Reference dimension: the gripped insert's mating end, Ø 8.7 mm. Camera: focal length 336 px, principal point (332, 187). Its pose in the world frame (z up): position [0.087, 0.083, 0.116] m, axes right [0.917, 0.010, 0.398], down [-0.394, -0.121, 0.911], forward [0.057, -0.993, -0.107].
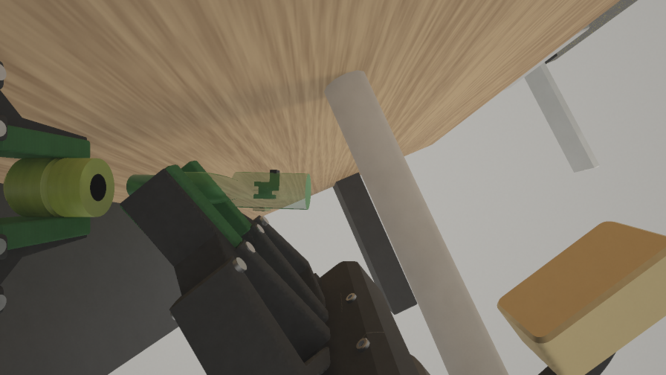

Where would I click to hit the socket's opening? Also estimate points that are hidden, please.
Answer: (98, 187)
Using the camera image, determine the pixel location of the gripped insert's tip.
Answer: (134, 186)
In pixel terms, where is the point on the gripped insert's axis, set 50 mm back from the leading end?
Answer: (268, 190)
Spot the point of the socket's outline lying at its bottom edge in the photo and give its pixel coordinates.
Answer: (98, 201)
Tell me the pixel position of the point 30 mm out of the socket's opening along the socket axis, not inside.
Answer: (186, 187)
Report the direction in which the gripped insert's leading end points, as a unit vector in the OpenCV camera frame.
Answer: [-1.00, -0.03, 0.09]
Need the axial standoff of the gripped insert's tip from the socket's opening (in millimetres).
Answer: 10 mm
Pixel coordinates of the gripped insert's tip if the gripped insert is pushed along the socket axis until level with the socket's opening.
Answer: (103, 186)
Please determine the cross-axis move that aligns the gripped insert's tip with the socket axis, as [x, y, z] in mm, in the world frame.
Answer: [-0.1, 3.1, 1.0]
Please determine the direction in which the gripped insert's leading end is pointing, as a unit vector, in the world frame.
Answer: [-0.90, -0.09, -0.43]
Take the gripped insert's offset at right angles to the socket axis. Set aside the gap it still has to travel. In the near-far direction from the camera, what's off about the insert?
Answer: It's too far from the camera.
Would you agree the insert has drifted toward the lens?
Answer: No
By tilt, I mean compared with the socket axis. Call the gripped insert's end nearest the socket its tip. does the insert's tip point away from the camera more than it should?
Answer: yes
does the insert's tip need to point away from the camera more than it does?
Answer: no
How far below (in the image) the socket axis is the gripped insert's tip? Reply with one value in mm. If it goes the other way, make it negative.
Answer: -1
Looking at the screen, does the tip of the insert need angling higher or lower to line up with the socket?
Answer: Lower
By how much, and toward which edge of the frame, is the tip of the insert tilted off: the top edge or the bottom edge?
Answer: 2° toward the top edge
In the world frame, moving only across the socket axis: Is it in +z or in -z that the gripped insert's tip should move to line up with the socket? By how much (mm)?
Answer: +z, 1 mm
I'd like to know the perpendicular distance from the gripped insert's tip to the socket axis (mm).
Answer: 3 mm
